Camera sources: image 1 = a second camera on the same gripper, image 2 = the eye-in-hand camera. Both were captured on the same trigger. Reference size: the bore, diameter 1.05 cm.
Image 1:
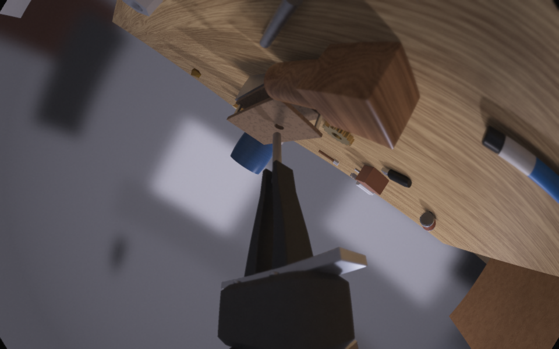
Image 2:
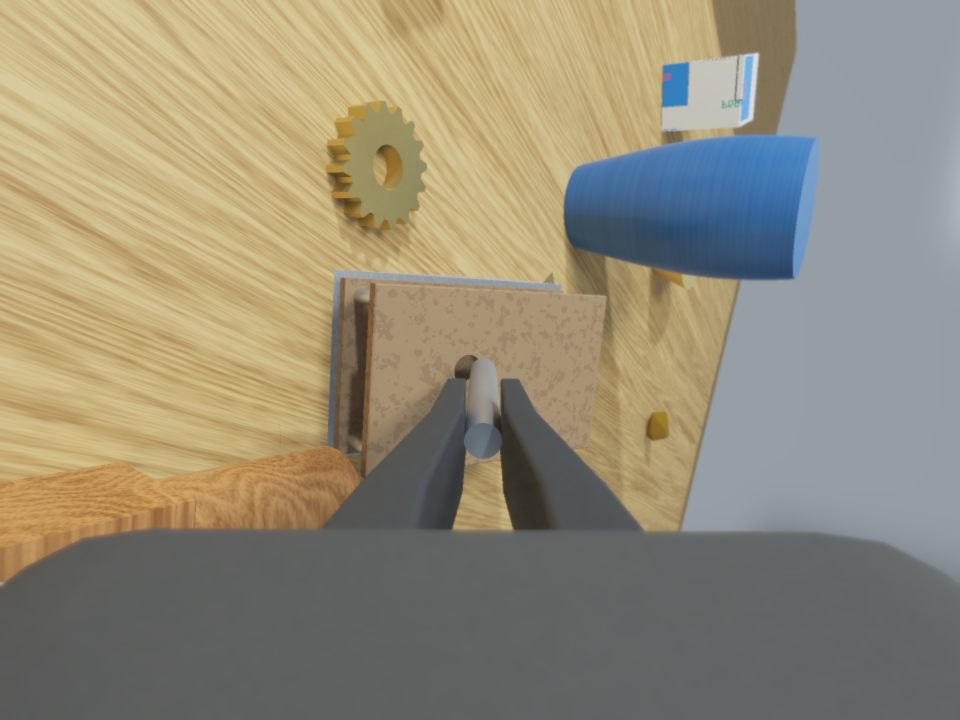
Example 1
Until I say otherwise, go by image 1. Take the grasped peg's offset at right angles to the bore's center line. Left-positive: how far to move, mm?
1 mm
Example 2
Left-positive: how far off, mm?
-1 mm
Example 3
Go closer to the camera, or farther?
Closer.
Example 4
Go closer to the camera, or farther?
Closer.
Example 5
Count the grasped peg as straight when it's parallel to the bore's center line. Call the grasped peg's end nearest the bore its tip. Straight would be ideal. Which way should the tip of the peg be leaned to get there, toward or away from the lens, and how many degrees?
Toward the lens, 31°
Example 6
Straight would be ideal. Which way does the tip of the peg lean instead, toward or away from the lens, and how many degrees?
Away from the lens, 31°
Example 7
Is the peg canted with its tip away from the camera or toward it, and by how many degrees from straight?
Tip away from the camera, 31°
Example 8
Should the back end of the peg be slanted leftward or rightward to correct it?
It should be slanted leftward.
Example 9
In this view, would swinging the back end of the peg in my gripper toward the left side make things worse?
No
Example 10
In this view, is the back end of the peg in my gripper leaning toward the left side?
No
